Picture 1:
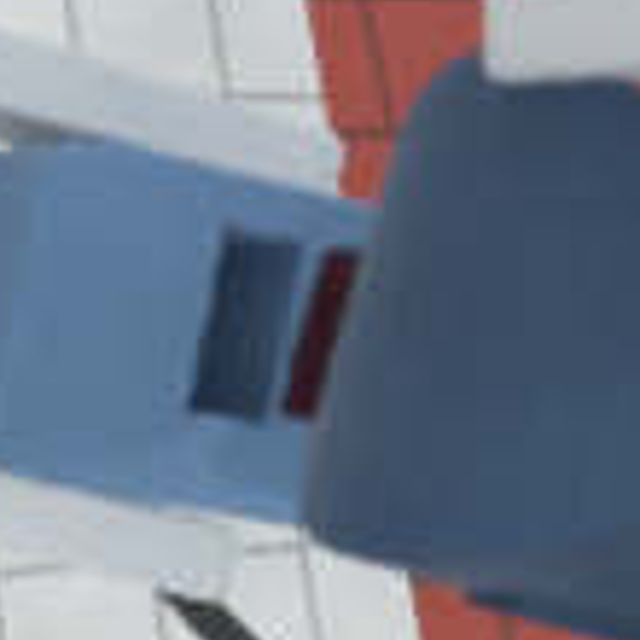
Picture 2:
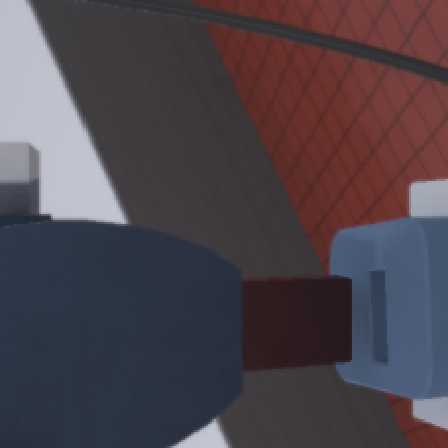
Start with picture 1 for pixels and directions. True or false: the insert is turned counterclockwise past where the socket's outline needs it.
False
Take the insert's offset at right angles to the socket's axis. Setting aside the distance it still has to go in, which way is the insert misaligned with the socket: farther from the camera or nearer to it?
Farther
